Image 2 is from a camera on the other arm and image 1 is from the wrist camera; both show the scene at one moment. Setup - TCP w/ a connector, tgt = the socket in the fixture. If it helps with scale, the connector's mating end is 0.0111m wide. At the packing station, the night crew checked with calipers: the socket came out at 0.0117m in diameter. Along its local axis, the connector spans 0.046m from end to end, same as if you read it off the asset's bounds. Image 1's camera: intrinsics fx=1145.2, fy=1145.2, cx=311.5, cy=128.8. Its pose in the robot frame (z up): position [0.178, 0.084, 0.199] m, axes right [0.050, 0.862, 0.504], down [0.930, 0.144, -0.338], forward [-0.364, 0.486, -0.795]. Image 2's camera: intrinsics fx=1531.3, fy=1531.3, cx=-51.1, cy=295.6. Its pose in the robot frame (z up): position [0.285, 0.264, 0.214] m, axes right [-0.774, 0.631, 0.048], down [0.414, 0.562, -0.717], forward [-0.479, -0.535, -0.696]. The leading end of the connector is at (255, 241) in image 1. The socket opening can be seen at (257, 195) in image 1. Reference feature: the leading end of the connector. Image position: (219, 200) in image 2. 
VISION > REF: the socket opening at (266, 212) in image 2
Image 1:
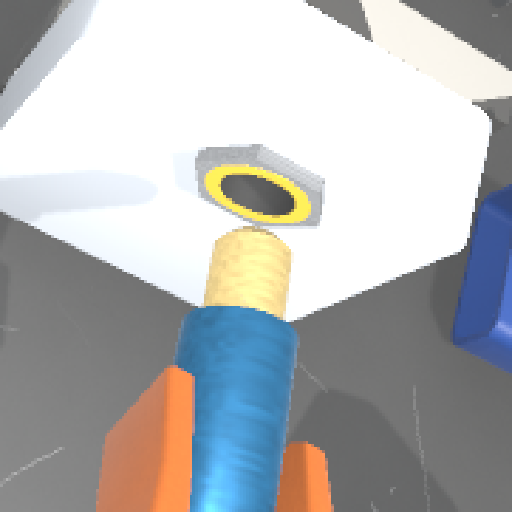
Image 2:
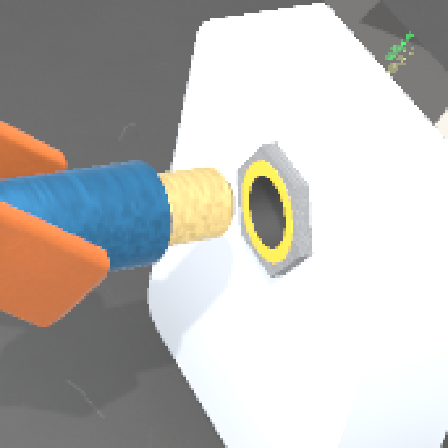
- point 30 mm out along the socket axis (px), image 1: (193, 386)
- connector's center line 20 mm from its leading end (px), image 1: (232, 374)
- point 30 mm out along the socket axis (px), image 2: (89, 246)
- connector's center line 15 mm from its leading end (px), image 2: (136, 213)
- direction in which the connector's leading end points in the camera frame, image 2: [0.90, -0.16, 0.41]
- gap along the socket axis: 9.0 mm
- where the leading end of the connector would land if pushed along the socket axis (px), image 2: (272, 190)
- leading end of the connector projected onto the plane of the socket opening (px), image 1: (272, 186)
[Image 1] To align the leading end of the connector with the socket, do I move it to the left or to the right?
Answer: left
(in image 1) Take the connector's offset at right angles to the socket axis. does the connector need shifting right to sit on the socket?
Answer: no
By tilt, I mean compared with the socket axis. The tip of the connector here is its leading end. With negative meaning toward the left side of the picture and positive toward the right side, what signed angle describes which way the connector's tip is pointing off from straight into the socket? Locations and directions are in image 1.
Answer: -8°
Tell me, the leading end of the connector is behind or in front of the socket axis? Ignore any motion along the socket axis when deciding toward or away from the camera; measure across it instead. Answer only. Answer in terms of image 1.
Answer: in front
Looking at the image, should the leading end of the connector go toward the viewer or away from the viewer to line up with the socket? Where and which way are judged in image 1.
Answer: away
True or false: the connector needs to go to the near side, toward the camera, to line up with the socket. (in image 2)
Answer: False
